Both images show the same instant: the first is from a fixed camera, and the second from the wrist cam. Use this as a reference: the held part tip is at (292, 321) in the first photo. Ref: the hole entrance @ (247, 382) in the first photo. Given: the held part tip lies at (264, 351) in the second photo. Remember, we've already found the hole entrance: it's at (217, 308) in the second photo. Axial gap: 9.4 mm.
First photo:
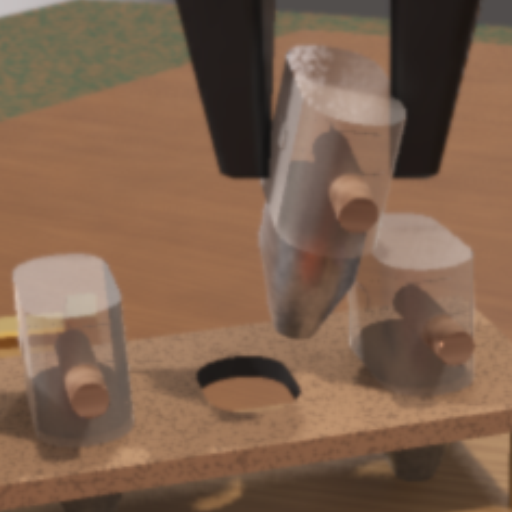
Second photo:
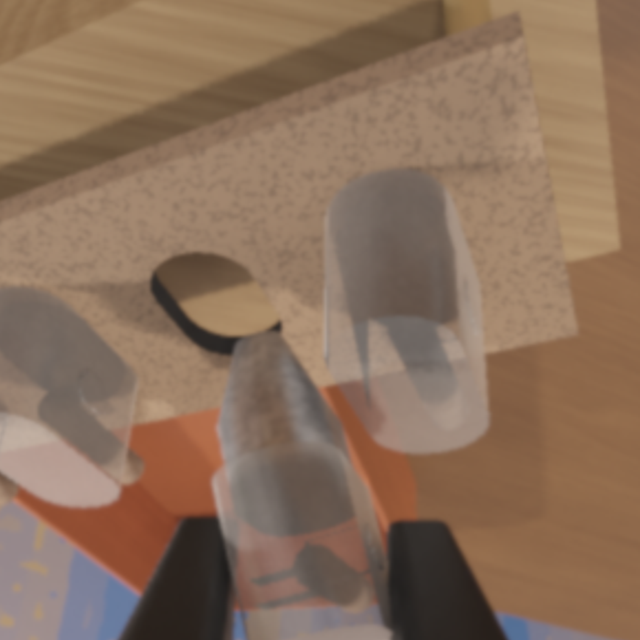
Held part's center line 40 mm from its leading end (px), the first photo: (344, 85)
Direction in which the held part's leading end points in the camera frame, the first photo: [-0.16, 0.83, 0.54]
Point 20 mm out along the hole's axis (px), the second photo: (205, 429)
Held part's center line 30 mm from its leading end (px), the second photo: (314, 564)
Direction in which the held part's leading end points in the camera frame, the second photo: [-0.19, -0.92, 0.35]
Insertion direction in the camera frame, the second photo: [0.07, -0.89, 0.45]
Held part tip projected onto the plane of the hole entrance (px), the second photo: (268, 295)
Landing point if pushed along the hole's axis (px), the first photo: (294, 376)
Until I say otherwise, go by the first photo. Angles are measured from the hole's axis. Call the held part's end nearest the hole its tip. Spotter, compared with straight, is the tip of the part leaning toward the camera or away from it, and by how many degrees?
Away from the camera, 9°
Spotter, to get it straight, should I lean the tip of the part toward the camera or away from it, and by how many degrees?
Toward the camera, 9°
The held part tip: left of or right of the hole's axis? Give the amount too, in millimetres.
Right, 8 mm
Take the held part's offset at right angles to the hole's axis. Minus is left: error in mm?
8 mm
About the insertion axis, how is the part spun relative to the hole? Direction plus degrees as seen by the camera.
CW 5°
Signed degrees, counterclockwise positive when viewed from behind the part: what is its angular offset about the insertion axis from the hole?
-5
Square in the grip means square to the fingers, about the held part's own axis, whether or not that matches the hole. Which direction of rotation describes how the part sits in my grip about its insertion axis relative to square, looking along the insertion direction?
Counterclockwise
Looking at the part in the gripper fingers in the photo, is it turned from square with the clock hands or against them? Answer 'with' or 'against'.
against
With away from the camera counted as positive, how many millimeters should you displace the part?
-2 mm
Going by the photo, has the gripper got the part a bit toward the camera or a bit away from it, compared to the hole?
A bit away from the camera, 2 mm.
